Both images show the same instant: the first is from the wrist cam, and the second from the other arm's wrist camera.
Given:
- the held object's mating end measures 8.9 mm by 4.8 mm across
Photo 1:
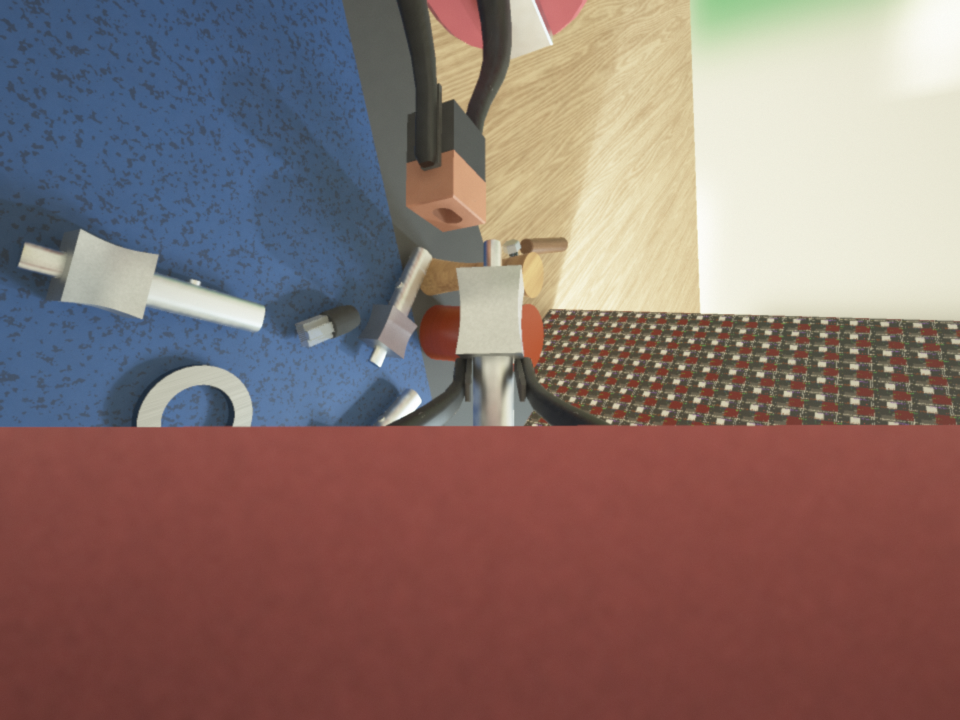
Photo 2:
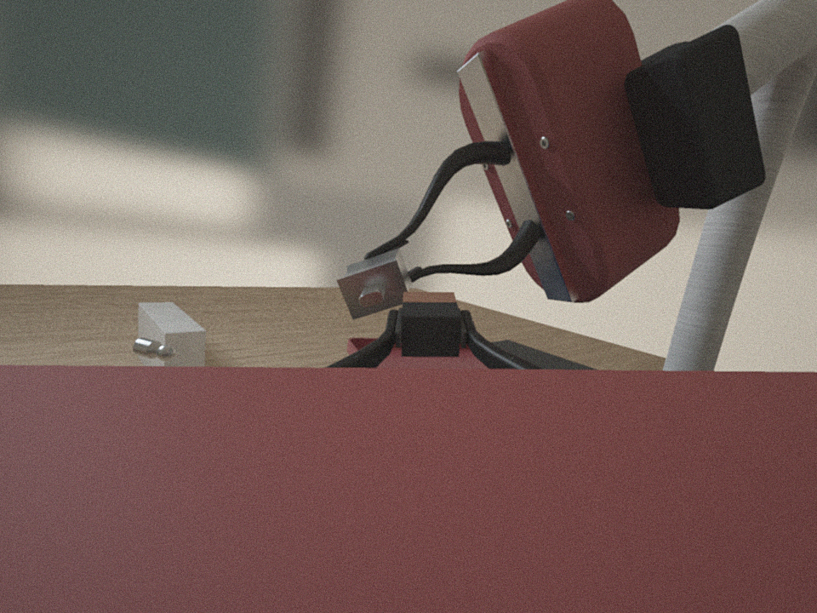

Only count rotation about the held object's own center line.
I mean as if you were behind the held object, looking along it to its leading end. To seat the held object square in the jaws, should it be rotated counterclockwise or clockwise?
clockwise

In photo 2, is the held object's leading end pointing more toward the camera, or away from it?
toward

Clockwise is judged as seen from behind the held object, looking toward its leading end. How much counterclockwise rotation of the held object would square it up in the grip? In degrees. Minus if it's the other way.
-7.2

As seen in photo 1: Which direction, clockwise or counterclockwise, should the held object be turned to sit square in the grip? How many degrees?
clockwise, 7.2°

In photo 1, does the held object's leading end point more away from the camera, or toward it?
away
